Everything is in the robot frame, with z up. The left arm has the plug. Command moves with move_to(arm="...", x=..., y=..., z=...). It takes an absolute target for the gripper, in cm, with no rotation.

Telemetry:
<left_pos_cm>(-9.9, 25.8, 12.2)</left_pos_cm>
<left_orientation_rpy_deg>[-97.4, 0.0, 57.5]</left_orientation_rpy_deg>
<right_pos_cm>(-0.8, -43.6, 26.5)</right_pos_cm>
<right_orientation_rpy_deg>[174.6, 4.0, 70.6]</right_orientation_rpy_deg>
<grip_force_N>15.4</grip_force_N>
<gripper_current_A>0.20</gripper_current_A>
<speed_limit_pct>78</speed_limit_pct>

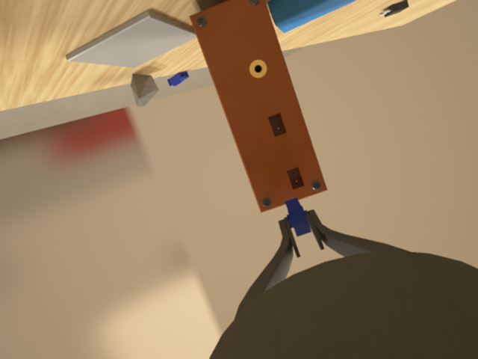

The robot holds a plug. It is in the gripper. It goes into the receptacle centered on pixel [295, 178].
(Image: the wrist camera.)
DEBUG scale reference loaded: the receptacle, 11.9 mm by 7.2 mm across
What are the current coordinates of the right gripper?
(-0.8, -43.6, 26.5)

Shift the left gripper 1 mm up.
move_to(arm="left", x=-9.9, y=25.8, z=12.3)
